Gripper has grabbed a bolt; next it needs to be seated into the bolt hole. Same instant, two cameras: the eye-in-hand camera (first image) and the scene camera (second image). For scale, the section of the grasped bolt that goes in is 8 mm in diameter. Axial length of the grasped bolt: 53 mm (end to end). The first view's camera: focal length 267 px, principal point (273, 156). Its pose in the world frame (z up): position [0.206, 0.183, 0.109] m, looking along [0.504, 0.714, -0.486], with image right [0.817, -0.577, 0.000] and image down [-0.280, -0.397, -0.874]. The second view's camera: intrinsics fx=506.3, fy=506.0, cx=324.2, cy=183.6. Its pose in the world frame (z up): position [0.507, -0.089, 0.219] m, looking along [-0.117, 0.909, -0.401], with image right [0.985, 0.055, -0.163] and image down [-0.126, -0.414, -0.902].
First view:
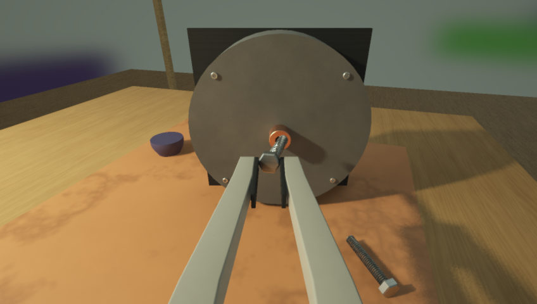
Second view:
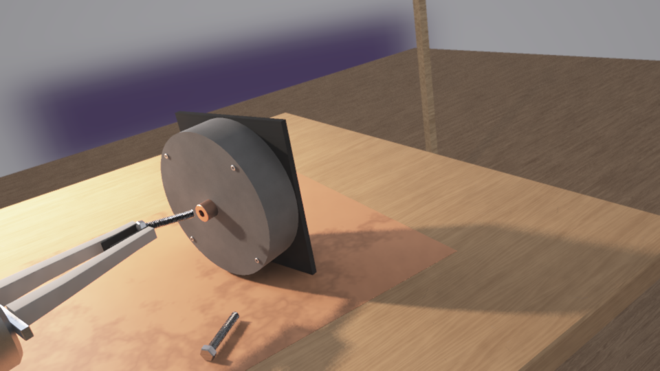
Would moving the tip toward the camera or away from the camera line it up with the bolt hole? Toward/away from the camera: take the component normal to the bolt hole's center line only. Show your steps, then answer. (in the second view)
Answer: The second view: tip at (192, 213), bolt hole at (201, 213)
The first view: tip at (283, 139), bolt hole at (280, 140)
Let g be the gap along the axis, d the offset away from the second view's camera, and s the offset downward in the second view
s ≈ -4.2 mm
In the second view it looks 7.0 mm out along the axis: 0.87 g + 0.49 d = 7.0
In the first view it looks 2.6 mm across the axis (right is positive): -0.92 d + 0.4 s = 2.6
Solving: g = 10.7 mm, d = -4.7 mm
Answer: Away
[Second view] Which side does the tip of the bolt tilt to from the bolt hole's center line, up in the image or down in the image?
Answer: Down
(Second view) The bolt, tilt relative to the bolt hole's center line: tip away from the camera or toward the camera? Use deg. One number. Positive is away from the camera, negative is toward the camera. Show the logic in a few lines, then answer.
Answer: If it were straight, the bolt would be seen about 62° from end-on
It's seen about 69° from end-on
Its back end leans 69 - 62 = 7° away from the camera, so its tip points toward the camera
Answer: -7
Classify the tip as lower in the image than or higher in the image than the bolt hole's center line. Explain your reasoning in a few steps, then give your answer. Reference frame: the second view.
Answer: Tip at (192, 213), bolt hole at (201, 213)
Gap along the axis ≈ 10.6 mm
Pushed straight in, it lands at (201, 208)
Its miss has a component of 4.3 px up in the image
Scale that way ≈ 1.02 px/mm
Offset = 4.3 / 1.02 = 4.2 mm
Answer: Higher
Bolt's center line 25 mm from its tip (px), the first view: (277, 149)
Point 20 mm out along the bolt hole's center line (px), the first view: (280, 151)
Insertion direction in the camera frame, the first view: [0.00, -0.49, 0.87]
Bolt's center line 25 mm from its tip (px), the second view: (168, 220)
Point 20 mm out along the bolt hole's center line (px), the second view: (185, 222)
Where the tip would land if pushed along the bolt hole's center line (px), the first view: (282, 134)
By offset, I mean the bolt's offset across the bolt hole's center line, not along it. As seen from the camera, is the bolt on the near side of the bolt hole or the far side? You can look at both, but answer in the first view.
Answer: near
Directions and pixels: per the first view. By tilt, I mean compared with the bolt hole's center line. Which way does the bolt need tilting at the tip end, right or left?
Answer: Left
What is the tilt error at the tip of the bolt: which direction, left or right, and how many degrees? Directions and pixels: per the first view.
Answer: Right, 11°
